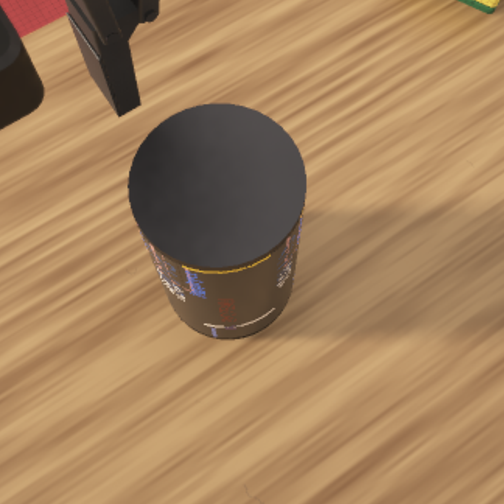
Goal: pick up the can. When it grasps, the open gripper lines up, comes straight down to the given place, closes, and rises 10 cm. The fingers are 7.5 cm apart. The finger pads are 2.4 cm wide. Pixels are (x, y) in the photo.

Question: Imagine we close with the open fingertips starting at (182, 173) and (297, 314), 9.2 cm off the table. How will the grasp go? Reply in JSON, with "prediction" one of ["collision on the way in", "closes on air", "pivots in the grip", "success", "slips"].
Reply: {"prediction": "collision on the way in"}
